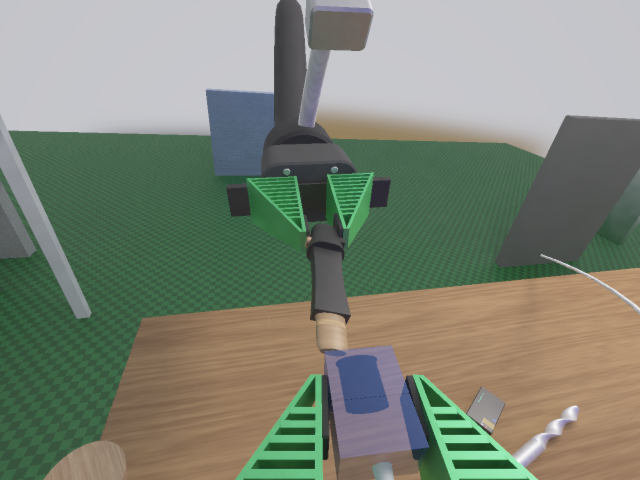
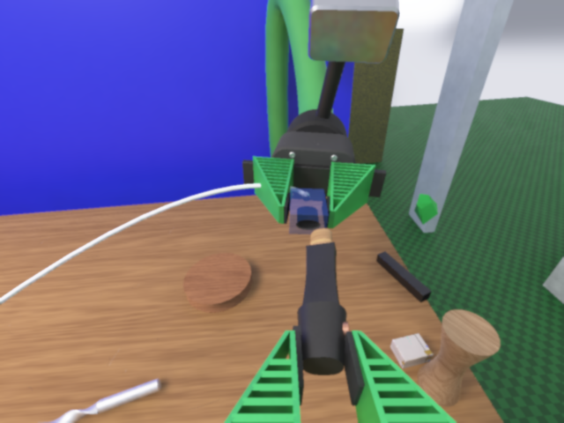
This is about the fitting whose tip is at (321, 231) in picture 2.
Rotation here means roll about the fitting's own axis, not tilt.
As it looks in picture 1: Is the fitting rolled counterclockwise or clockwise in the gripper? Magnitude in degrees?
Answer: Clockwise, 16°
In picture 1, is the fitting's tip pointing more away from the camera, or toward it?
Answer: Toward
